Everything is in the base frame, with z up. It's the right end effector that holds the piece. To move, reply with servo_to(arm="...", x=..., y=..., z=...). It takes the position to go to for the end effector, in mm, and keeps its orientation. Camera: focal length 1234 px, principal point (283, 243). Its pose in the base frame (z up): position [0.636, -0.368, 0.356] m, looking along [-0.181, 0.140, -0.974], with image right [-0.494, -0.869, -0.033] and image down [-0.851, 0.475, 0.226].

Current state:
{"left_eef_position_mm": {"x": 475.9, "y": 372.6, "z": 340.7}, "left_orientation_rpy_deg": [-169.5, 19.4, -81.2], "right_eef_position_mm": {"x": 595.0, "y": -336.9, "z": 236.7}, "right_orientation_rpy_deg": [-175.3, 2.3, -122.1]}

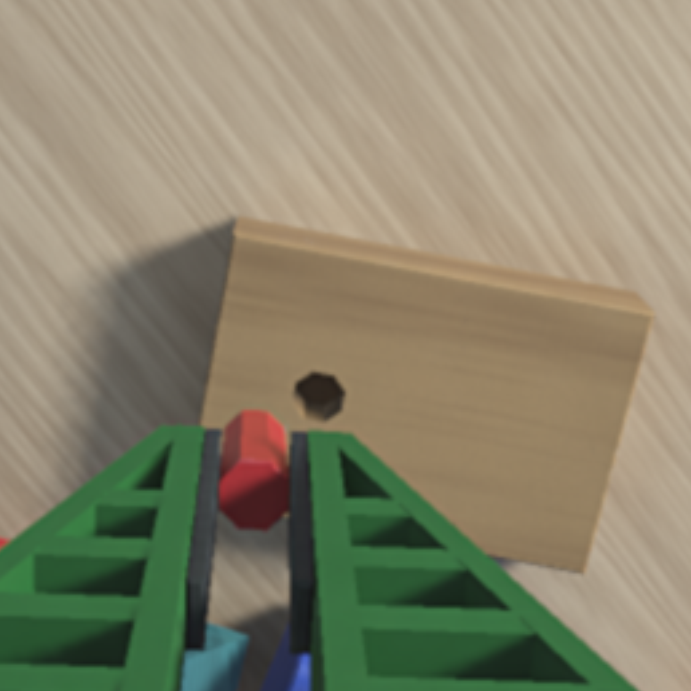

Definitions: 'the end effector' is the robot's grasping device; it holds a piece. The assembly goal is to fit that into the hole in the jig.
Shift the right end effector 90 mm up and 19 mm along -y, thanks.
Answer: servo_to(arm="right", x=595.0, y=-355.9, z=326.7)
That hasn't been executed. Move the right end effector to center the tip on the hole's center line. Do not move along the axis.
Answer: servo_to(arm="right", x=586.0, y=-340.4, z=236.7)
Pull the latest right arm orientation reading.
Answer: [-175.3, 2.3, -122.1]
